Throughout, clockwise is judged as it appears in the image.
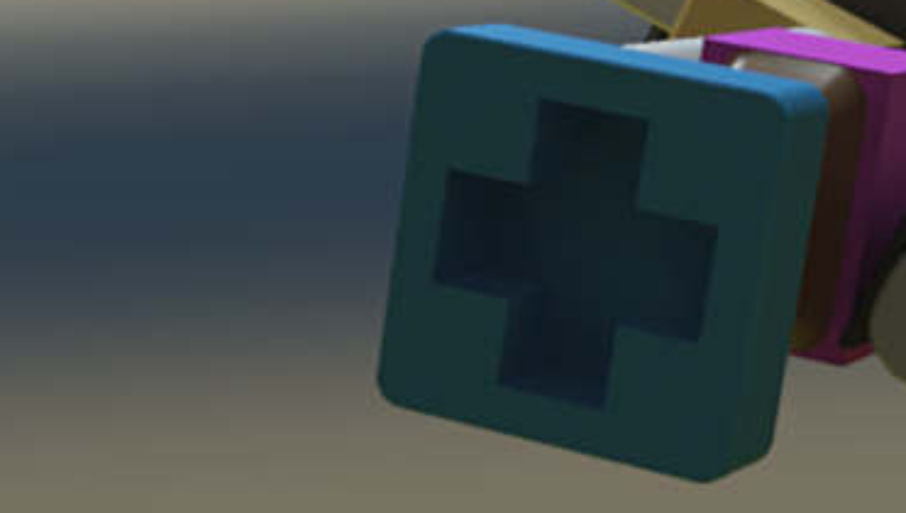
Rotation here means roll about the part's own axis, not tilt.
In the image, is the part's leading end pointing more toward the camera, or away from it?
toward
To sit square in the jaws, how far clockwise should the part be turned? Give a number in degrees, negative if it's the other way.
17
